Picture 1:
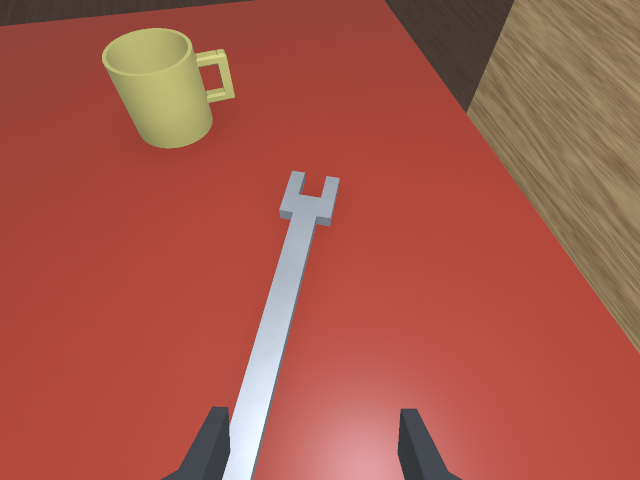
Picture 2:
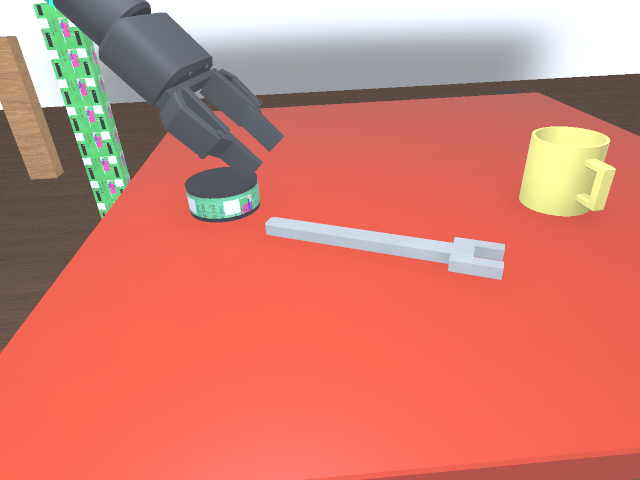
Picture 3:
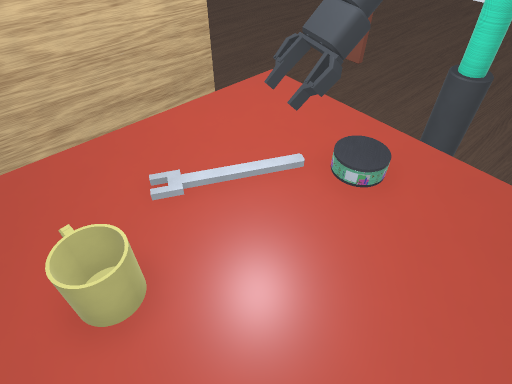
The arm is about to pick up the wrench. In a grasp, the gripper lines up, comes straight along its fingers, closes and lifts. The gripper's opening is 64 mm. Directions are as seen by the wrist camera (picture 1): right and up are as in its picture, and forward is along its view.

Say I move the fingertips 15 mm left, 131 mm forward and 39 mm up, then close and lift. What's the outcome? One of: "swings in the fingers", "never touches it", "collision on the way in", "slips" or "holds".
holds

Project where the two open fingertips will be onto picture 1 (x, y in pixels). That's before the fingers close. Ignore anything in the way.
[253, 283] and [339, 284]

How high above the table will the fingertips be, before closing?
12 mm

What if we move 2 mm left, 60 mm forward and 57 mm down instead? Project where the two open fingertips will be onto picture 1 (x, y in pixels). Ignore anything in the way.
[253, 475] and [371, 476]

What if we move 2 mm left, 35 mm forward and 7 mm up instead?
[244, 377] and [379, 378]
